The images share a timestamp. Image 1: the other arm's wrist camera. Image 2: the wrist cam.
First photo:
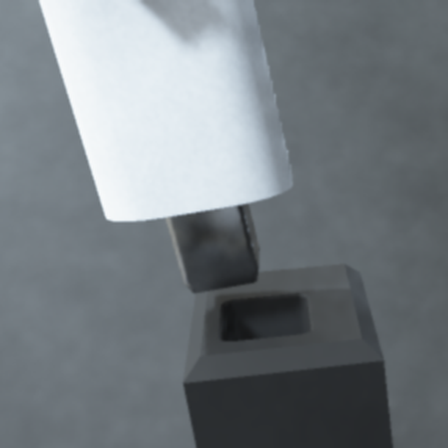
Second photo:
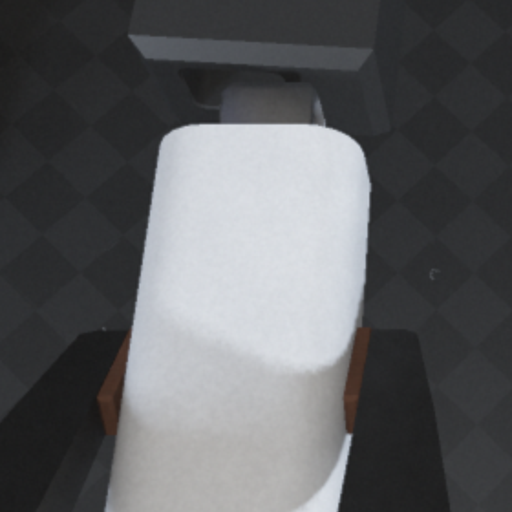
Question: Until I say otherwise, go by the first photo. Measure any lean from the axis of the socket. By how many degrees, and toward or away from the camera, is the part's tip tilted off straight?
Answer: 4.3 degrees, toward the camera.

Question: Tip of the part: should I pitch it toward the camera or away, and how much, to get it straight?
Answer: Away, 4.3°
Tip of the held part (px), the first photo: (226, 276)
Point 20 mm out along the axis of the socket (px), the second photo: (217, 207)
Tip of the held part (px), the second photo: (275, 99)
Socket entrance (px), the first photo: (265, 316)

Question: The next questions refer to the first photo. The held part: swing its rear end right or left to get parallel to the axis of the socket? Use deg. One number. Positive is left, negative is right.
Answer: -4.7
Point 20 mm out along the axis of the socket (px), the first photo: (243, 174)
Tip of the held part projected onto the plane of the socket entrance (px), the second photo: (279, 77)
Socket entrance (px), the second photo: (237, 91)
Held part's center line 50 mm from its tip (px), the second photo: (243, 411)

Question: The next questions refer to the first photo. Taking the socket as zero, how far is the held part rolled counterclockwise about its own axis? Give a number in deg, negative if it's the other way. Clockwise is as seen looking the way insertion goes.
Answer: 0.0

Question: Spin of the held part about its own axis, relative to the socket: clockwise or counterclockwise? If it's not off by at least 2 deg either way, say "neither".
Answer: neither
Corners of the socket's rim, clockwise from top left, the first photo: (223, 301), (306, 293), (311, 332), (220, 341)
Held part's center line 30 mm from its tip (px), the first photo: (168, 57)
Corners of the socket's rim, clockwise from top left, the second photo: (177, 68), (281, 74), (294, 112), (197, 107)

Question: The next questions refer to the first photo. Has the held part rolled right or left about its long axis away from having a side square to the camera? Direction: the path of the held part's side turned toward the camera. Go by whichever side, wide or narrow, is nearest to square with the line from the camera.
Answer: Left
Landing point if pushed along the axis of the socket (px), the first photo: (230, 301)

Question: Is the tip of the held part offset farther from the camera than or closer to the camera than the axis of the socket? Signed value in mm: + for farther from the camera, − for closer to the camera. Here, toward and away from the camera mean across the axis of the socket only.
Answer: 7.7

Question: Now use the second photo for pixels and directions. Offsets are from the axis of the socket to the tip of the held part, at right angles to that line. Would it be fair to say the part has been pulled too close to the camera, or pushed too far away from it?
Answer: pulled

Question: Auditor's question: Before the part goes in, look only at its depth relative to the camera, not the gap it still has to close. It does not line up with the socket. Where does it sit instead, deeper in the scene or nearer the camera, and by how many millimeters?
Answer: Nearer the camera, 6.8 mm

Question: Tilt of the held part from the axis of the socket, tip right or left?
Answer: Left

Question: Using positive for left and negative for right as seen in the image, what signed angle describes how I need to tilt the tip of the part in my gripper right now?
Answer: -2.5°
